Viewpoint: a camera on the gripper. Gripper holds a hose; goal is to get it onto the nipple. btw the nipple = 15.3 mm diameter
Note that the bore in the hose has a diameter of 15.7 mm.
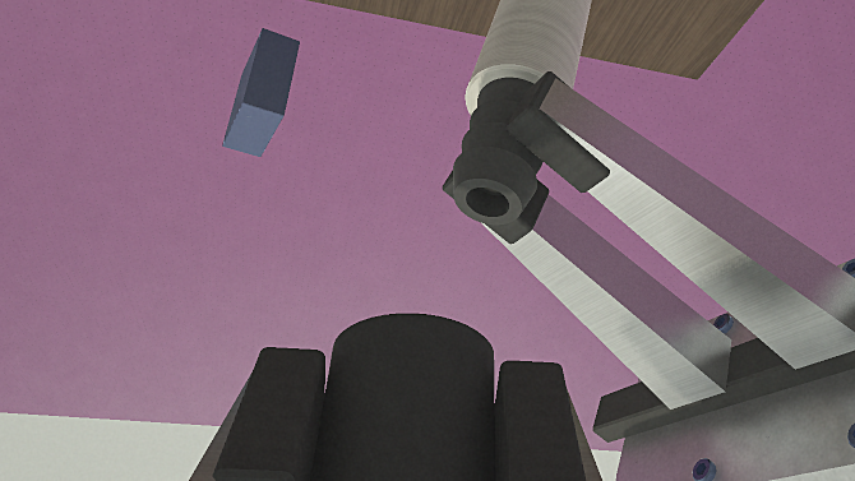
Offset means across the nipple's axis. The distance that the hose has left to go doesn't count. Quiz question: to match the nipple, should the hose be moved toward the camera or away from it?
Away from it

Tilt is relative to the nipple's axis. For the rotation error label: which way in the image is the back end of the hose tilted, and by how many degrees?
Right, 13°

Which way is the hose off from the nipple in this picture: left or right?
left

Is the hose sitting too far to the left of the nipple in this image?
Yes
